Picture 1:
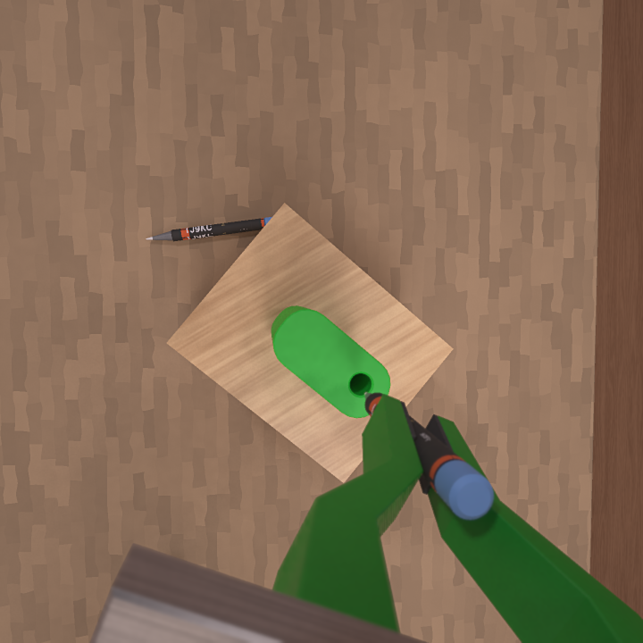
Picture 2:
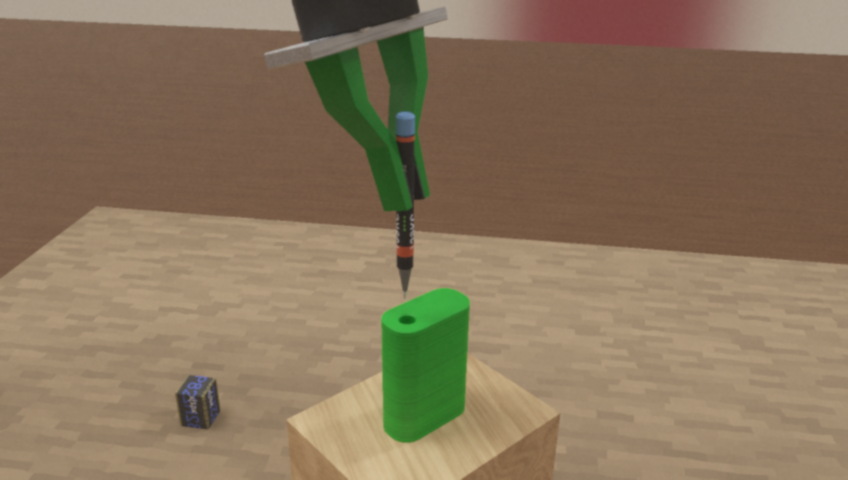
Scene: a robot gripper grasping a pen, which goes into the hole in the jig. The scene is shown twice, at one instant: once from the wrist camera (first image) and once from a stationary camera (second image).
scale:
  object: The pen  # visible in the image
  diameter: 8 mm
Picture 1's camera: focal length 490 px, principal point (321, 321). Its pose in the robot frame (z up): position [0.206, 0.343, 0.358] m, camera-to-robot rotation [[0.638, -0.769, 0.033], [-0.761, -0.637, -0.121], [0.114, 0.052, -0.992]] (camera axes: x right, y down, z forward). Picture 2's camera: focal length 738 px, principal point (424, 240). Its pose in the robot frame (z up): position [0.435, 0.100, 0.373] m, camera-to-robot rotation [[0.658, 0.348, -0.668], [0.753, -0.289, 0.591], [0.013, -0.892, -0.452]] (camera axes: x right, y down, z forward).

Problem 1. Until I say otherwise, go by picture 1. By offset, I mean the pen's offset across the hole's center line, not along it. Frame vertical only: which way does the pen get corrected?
Toward the top
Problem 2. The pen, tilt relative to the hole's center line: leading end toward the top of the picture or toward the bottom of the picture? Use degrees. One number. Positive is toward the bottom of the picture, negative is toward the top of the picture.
0.0
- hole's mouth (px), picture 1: (361, 384)
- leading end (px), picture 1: (365, 393)
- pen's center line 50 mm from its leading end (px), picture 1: (405, 432)
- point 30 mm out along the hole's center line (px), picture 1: (379, 401)
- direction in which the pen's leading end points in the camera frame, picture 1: [-0.11, -0.05, 0.99]
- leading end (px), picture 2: (405, 298)
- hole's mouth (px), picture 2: (407, 318)
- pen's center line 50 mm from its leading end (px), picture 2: (405, 203)
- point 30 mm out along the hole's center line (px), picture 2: (407, 264)
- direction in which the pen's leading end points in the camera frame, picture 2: [-0.01, 0.89, 0.45]
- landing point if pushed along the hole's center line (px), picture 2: (404, 318)
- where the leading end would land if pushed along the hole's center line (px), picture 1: (359, 387)
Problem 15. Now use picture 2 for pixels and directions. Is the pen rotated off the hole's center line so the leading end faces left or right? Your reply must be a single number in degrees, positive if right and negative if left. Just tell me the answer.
0.0
